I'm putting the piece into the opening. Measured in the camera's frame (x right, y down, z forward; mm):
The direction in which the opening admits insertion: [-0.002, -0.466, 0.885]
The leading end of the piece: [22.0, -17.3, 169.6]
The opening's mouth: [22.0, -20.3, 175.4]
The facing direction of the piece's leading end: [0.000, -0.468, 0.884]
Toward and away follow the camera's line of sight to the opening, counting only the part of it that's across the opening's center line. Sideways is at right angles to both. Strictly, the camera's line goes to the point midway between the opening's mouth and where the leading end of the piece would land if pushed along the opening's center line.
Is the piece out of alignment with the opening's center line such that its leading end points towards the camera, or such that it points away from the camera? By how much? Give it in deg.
0°

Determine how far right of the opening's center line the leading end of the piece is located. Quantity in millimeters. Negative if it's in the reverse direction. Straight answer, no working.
0.0

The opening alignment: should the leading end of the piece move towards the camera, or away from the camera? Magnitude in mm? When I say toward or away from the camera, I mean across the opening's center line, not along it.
away, 0.1 mm
